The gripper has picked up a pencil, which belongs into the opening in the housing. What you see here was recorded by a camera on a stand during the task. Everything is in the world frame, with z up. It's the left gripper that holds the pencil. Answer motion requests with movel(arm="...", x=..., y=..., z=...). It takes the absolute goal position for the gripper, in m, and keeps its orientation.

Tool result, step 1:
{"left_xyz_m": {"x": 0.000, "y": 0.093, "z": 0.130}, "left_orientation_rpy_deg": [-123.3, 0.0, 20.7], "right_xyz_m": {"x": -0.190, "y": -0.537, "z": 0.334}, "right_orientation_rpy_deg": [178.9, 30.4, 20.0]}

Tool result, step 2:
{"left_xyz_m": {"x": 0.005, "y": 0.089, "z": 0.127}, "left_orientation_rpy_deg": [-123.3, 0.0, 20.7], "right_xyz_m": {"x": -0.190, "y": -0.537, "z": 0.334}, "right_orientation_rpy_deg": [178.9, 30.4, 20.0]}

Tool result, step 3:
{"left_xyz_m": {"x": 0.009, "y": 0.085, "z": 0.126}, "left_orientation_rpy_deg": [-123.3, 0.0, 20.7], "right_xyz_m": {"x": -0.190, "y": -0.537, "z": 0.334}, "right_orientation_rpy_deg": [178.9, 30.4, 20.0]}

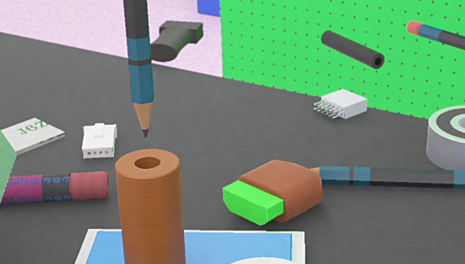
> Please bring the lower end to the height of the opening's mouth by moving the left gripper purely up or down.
movel(arm="left", x=0.009, y=0.085, z=0.117)
